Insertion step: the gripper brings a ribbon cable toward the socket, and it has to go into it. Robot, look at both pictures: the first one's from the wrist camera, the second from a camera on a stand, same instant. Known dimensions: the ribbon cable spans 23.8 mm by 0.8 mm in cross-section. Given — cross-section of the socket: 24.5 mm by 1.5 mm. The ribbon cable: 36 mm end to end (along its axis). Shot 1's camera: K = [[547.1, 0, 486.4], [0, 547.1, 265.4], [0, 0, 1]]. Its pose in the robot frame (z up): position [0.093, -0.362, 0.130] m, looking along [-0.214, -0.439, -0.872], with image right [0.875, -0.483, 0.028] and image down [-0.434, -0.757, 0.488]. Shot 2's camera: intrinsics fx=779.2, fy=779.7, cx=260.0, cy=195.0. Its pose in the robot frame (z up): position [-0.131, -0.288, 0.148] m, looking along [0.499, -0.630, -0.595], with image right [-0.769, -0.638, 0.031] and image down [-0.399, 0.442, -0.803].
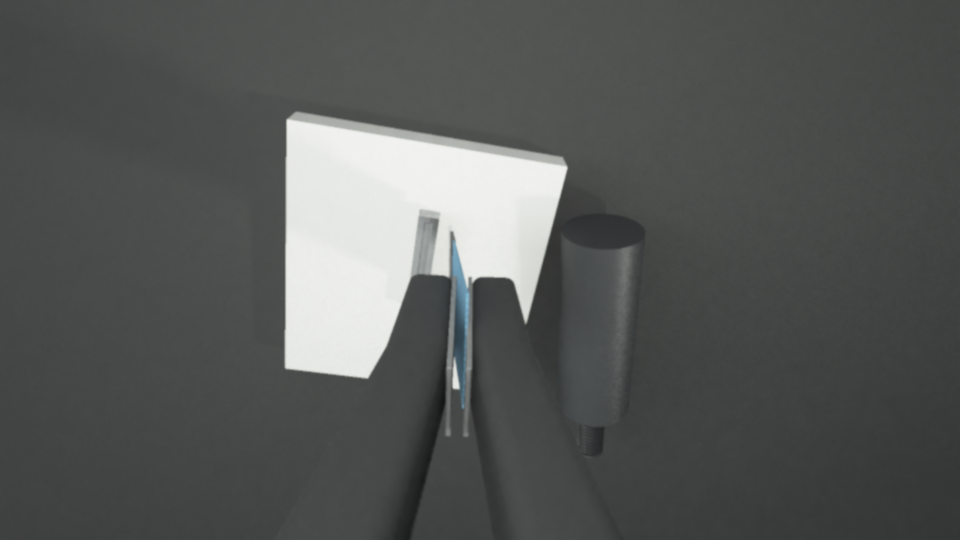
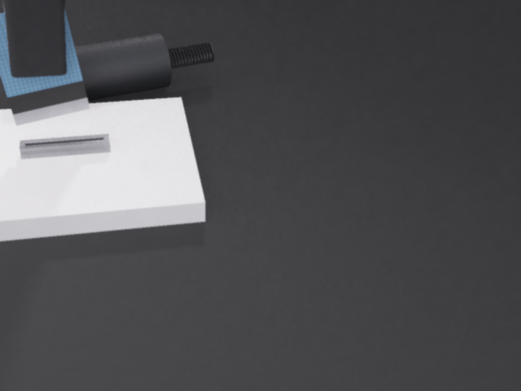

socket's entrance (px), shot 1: (421, 268)
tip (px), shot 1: (449, 272)
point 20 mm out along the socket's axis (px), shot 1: (414, 314)
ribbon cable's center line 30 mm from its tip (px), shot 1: (462, 336)
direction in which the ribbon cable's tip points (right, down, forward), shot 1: [-0.14, -0.39, 0.91]
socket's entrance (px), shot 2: (64, 141)
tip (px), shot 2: (53, 116)
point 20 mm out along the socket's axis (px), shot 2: (56, 85)
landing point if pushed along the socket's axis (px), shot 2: (55, 130)
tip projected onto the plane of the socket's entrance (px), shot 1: (450, 261)
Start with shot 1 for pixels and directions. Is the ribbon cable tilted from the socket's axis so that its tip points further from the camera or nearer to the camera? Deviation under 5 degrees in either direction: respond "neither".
further
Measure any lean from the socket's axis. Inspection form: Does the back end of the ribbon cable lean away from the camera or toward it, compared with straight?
The back end leans 7° toward the camera.
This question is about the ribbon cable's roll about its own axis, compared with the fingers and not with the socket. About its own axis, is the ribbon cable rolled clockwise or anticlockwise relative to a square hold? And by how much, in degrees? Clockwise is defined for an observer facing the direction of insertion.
0 degrees
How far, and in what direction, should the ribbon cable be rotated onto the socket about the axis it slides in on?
7 degrees clockwise
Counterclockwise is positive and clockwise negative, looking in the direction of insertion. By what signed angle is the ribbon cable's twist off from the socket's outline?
+7°
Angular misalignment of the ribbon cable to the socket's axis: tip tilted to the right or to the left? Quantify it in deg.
left, 6 degrees
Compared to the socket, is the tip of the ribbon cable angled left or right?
Left.
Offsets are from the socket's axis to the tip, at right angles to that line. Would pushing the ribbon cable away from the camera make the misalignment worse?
No
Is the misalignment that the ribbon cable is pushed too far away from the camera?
No
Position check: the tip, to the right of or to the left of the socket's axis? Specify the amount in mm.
right, 6.8 mm
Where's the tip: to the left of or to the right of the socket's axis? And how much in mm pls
right, 6.8 mm
